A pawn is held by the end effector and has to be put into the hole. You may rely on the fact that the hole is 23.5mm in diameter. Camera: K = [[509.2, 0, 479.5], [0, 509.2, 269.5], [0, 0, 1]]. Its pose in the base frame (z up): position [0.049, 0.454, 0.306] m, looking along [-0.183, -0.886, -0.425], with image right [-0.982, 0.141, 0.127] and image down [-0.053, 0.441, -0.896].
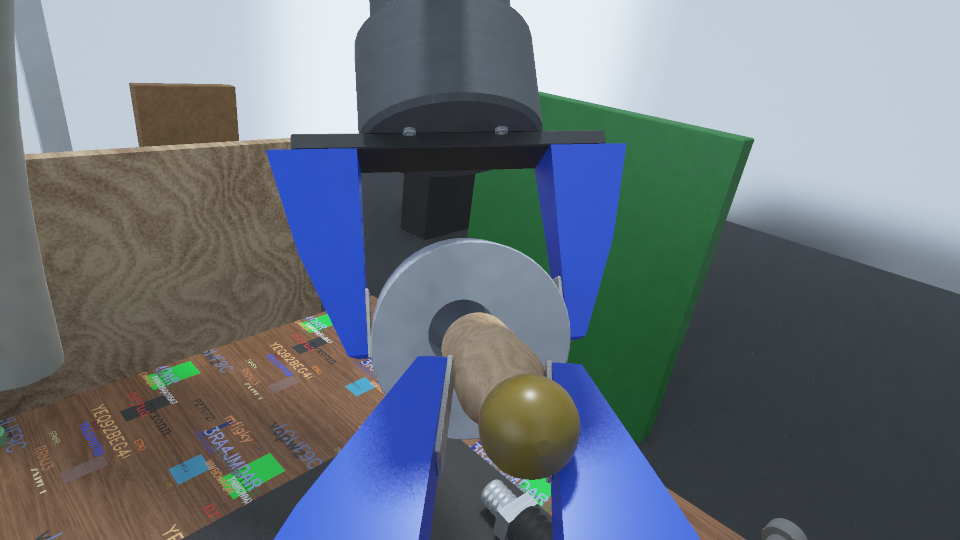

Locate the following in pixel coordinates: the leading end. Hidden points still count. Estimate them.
(476, 347)
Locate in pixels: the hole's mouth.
(463, 333)
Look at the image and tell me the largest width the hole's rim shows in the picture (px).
69
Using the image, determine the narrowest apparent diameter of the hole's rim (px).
66
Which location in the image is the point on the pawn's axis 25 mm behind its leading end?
(494, 374)
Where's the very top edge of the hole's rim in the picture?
(462, 299)
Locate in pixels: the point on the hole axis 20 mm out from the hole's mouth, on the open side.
(472, 348)
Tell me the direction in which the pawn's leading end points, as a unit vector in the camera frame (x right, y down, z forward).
[-0.18, -0.11, 0.98]
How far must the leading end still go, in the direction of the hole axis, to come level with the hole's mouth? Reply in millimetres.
27.4 mm
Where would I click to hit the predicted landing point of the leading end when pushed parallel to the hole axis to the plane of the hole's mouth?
(463, 326)
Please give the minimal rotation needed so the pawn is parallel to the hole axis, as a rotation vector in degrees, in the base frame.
[0, 0, 0]
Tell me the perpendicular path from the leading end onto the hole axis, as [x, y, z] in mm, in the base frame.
[-0.1, 0.8, -2.3]
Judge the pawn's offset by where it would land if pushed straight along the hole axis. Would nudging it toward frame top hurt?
Yes
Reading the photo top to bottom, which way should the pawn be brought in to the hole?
Toward the bottom
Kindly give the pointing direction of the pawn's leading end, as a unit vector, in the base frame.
[0.00, -0.94, -0.34]
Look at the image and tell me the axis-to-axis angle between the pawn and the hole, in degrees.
0
